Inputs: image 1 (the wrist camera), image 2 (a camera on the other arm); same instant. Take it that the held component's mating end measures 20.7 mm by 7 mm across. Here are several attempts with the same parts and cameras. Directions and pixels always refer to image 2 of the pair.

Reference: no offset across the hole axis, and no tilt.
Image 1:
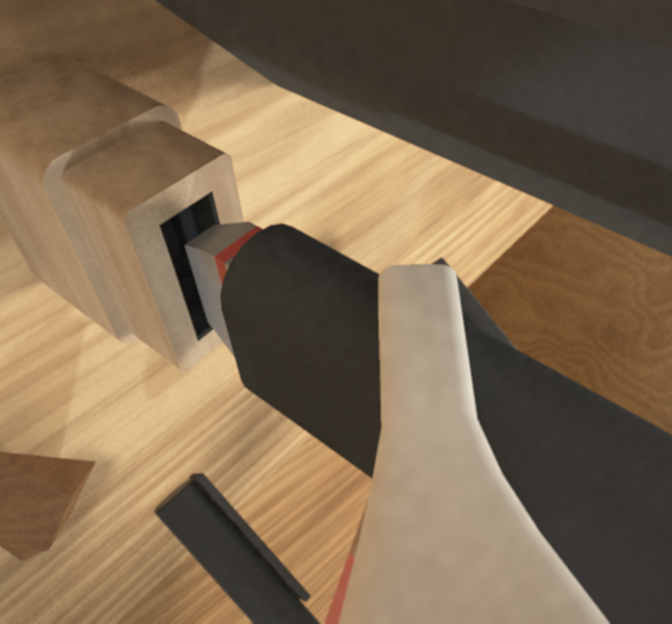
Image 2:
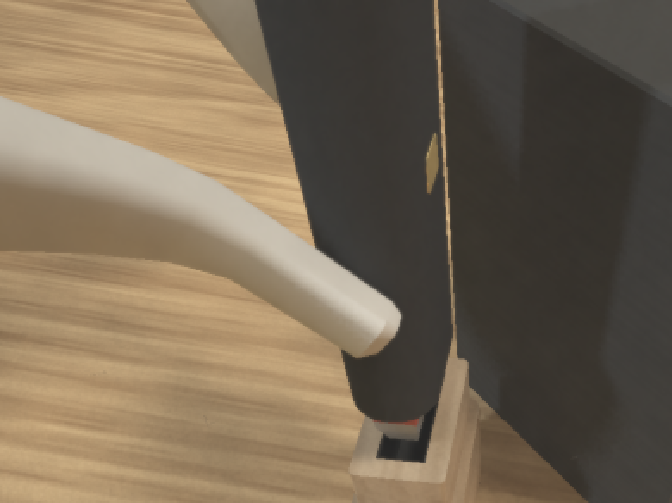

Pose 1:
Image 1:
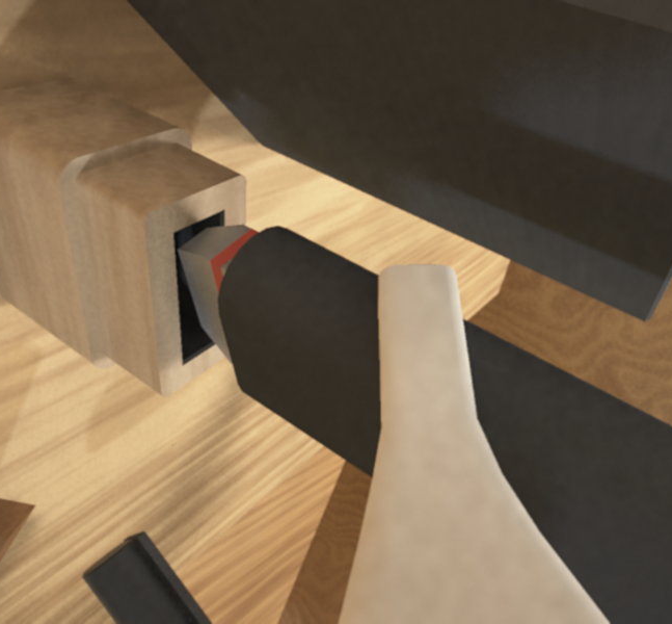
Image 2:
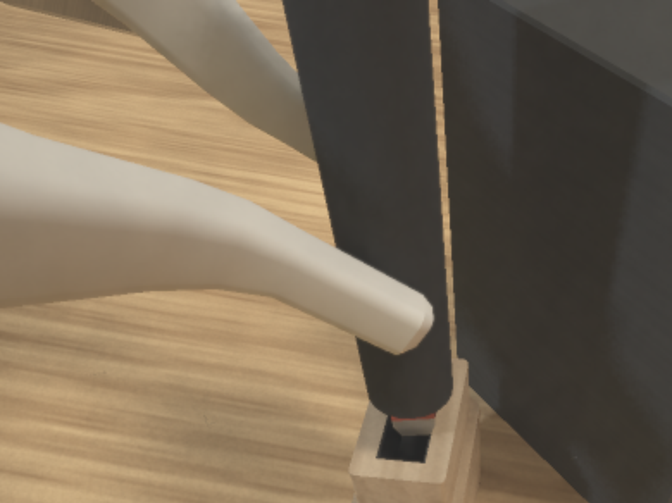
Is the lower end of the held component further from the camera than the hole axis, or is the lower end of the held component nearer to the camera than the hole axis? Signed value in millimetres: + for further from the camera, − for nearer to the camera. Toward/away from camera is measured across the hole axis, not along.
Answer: 2
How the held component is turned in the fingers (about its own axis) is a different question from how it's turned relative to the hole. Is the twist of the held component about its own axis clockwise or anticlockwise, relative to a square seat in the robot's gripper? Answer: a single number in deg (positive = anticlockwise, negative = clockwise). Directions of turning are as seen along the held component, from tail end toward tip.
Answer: 0
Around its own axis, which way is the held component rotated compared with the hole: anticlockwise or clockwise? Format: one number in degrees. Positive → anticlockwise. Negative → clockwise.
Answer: 13
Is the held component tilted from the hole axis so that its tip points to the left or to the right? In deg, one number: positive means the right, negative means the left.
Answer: 0
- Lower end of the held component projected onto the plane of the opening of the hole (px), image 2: x=415, y=405

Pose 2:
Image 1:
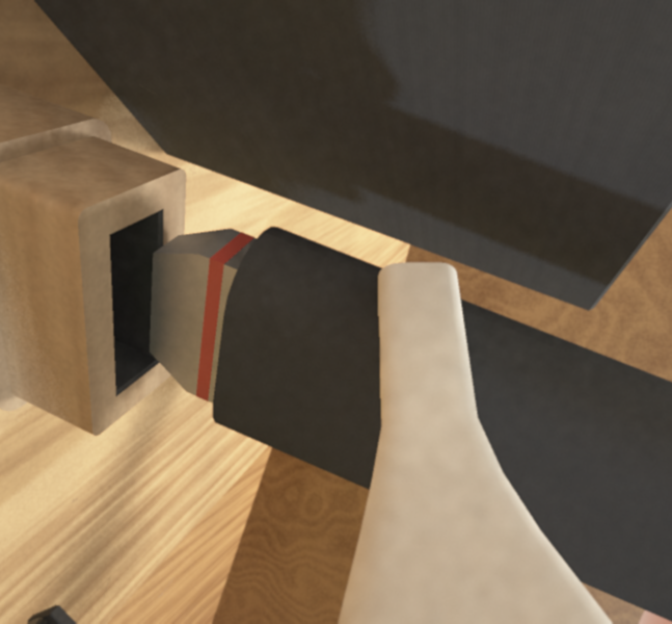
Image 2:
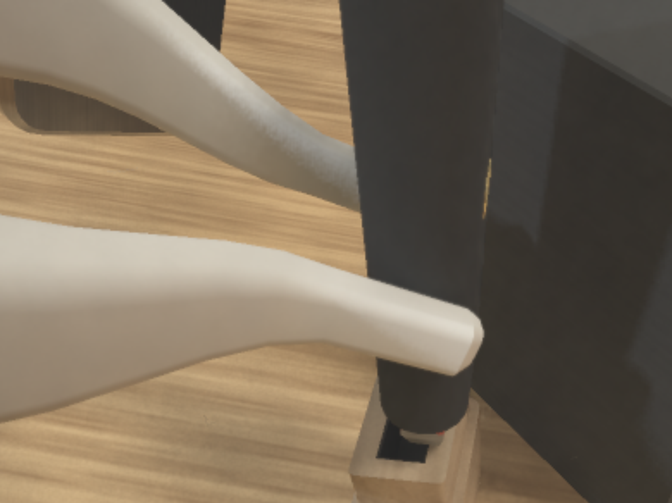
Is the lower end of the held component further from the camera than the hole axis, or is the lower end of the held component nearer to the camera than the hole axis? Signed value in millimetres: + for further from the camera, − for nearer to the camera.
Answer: -1
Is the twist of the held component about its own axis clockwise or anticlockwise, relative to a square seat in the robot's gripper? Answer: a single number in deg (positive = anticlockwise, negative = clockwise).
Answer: -15
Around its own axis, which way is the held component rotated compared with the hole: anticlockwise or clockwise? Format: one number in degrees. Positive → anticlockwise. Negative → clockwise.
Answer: 2
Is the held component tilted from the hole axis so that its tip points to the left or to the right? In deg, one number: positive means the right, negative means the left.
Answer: -4
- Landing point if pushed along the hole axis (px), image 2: x=431, y=414
